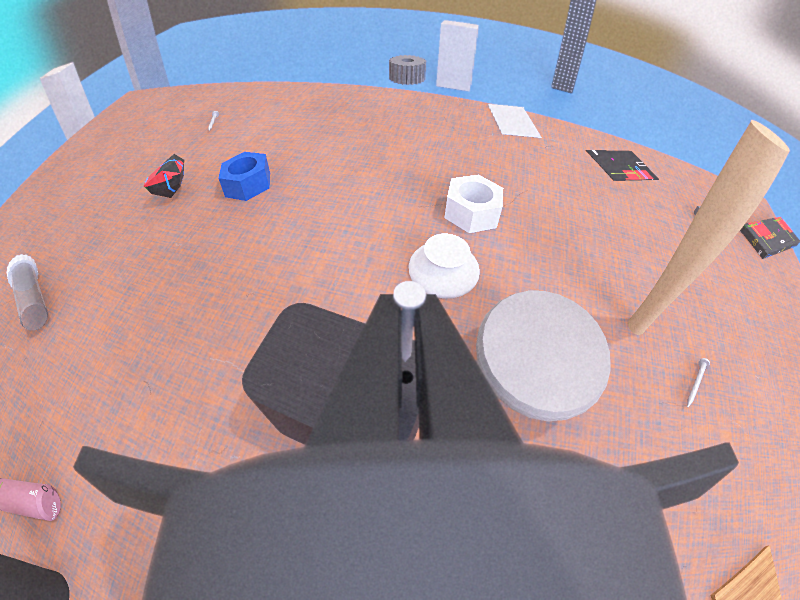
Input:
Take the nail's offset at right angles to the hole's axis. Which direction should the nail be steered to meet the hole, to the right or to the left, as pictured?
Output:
It should be steered to the right.

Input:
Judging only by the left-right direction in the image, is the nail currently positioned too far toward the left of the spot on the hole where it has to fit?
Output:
Yes

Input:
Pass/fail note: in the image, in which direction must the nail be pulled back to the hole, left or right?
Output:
Right

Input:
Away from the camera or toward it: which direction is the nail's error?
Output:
Away from the camera.

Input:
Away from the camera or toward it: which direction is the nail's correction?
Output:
Toward the camera.

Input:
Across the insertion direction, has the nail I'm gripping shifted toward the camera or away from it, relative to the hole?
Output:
It has shifted away from the camera.
